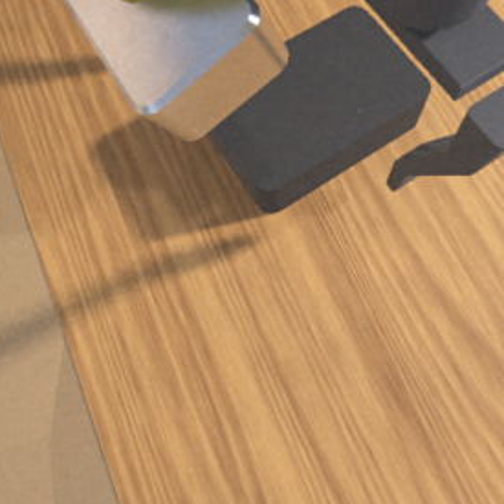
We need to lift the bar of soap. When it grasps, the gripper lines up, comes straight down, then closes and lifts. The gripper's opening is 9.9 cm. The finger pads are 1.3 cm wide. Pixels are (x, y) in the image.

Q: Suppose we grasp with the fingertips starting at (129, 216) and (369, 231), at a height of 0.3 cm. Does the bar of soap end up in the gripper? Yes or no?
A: No
